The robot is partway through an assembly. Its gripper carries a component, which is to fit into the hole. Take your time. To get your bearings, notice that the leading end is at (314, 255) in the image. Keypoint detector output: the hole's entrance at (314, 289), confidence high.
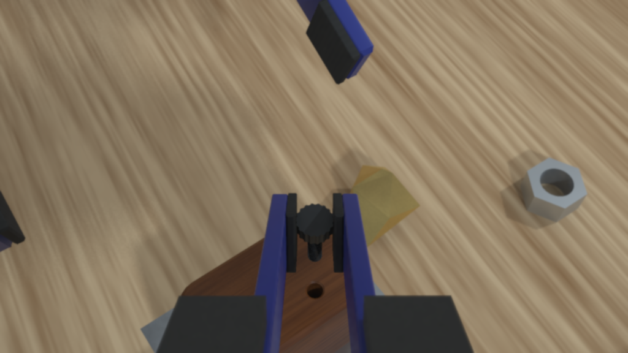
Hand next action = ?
It's lined up and straight, so guide it straight in.
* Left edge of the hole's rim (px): (306, 289)
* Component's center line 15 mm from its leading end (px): (314, 228)
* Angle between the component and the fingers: 52°
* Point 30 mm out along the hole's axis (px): (314, 243)
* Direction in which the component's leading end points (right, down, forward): [0.00, 0.56, 0.83]
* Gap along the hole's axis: 23.1 mm
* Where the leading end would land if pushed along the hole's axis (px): (314, 290)
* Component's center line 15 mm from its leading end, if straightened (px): (314, 228)
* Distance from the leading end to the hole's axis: 0.2 mm
